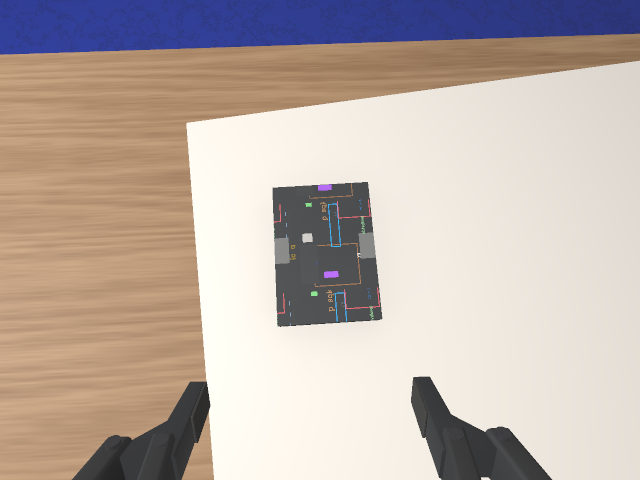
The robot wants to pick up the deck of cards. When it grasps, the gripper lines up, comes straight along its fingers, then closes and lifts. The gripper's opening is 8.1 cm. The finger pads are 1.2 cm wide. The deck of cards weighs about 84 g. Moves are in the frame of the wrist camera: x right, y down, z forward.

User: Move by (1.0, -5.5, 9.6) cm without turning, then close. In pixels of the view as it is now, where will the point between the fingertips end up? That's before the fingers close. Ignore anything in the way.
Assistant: (329, 247)

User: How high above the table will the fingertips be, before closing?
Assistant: 1.1 cm

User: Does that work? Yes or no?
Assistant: Yes

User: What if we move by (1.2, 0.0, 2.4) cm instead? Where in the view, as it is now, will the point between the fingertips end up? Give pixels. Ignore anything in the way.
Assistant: (338, 369)

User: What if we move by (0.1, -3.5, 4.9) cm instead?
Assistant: (315, 287)

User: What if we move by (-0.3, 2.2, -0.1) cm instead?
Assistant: (303, 446)

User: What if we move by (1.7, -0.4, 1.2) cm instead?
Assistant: (350, 371)

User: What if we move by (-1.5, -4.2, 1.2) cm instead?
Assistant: (275, 283)
